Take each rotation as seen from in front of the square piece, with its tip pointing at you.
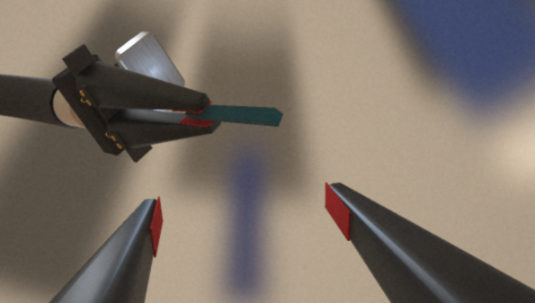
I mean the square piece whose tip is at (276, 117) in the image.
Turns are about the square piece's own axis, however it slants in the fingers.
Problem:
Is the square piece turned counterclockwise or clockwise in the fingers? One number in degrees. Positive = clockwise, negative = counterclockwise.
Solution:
-29
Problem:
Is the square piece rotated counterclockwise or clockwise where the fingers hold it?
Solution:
counterclockwise
